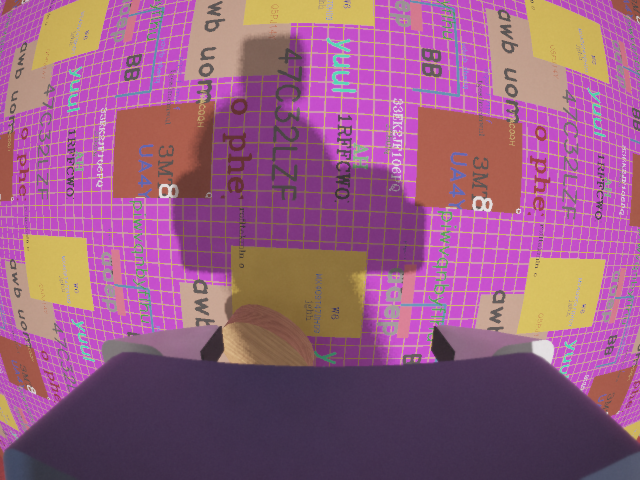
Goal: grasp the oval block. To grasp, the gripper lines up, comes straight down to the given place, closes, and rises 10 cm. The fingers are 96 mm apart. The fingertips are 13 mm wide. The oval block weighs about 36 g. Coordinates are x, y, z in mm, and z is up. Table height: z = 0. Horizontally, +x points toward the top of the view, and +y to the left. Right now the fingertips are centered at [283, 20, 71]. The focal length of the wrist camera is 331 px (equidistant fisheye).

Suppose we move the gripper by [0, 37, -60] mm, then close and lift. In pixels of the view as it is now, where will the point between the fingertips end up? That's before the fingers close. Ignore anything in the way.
[267, 297]

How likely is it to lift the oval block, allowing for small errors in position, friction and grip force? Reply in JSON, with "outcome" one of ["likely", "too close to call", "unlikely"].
{"outcome": "unlikely"}

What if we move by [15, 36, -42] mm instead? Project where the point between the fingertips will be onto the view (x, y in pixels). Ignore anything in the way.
[264, 282]

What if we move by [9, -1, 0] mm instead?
[329, 323]

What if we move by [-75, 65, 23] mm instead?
[199, 476]

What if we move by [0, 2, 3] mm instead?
[324, 344]
